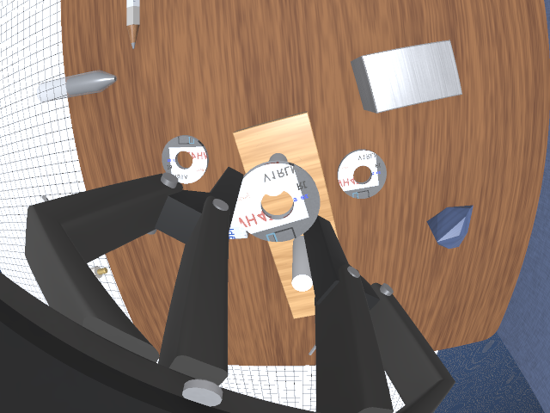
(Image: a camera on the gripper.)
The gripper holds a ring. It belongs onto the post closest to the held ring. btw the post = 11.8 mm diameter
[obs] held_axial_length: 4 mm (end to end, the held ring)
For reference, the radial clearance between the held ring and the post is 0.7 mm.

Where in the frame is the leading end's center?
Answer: [277, 200]

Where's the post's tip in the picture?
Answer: [273, 184]

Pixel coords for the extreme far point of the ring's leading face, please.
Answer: [269, 236]

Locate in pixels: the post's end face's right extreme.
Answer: [284, 187]

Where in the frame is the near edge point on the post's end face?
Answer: [275, 173]

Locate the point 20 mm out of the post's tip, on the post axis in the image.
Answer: [269, 198]

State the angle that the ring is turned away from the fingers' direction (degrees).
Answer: 0.0°

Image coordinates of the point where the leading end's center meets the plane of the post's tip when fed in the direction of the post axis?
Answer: [279, 183]

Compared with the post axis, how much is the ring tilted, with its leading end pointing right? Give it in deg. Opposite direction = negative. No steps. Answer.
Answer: -4.8

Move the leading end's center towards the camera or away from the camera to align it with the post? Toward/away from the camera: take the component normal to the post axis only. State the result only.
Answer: Away
